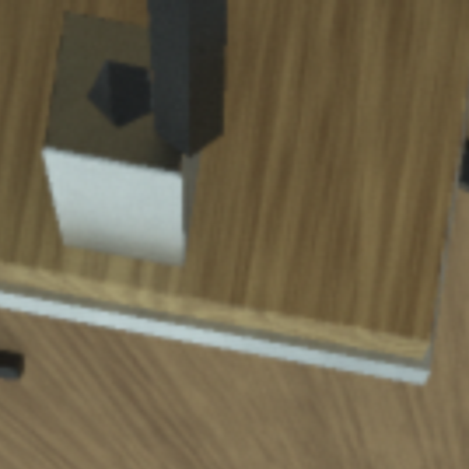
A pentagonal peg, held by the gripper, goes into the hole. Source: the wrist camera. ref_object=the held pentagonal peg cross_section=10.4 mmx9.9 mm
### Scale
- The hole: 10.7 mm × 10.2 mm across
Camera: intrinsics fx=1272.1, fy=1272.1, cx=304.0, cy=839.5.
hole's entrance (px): (123, 92)
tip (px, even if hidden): (189, 125)
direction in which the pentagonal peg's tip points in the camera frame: [-0.08, 0.00, 1.00]
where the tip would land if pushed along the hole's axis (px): (189, 129)
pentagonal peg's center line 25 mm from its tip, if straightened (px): (187, 22)
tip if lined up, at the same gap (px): (122, 88)
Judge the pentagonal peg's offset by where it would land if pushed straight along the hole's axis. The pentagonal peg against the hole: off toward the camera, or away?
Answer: toward the camera
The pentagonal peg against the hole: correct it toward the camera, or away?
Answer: away
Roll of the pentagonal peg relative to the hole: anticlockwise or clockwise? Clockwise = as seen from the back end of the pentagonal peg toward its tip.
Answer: anticlockwise
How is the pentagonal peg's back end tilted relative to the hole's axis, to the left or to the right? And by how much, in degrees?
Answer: 0°
